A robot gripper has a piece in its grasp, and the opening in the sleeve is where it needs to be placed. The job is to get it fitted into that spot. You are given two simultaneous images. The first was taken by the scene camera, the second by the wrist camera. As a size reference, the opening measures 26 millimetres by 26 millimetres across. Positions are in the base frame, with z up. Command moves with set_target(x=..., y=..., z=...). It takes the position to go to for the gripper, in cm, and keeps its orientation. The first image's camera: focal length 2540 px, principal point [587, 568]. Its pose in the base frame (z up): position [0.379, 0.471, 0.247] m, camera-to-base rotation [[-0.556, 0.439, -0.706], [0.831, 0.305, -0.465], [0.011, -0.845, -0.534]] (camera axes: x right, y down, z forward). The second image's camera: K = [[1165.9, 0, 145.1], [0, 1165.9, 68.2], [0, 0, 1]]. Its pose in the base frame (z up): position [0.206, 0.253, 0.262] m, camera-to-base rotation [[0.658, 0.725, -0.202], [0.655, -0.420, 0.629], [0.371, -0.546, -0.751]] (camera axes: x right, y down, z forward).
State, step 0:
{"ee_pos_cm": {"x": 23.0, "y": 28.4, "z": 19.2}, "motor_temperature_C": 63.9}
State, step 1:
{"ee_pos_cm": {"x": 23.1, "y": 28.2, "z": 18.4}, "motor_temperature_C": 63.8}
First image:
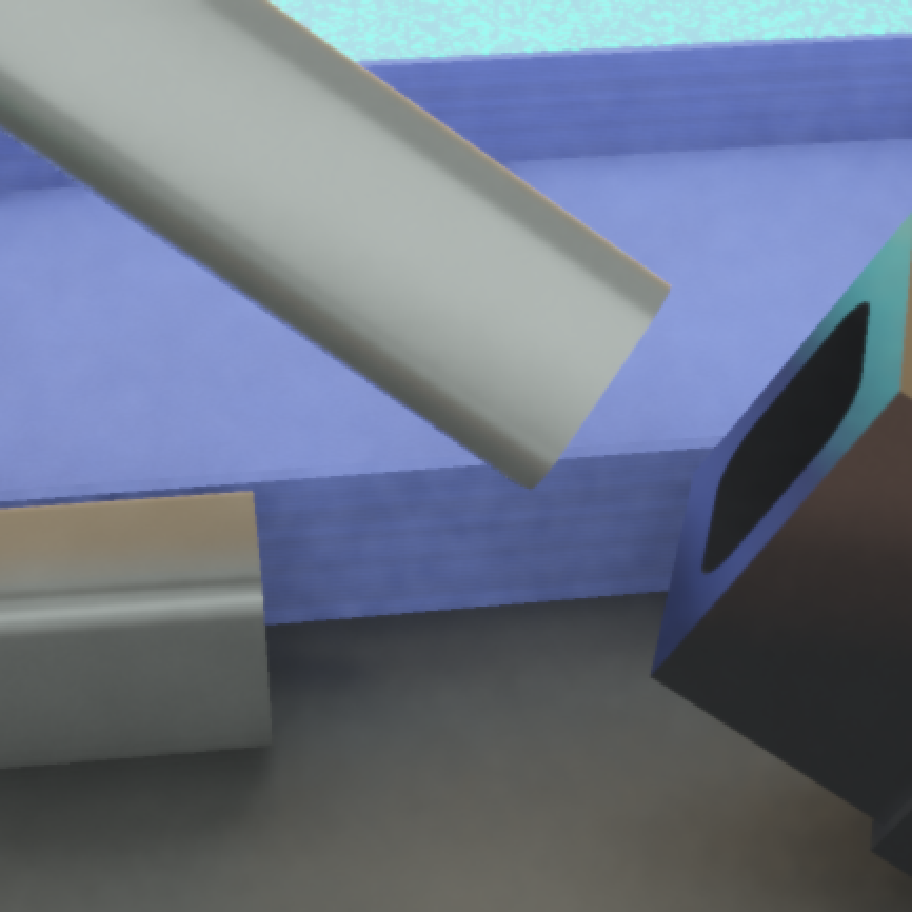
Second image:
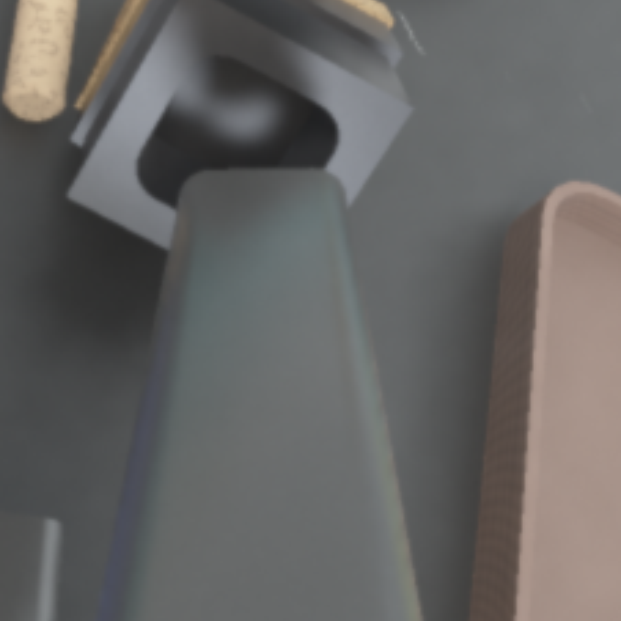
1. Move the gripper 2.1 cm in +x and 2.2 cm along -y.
set_target(x=25.2, y=26.0, z=18.4)
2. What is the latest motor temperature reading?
63.8 C
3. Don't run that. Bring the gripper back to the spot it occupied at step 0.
set_target(x=23.0, y=28.4, z=19.2)
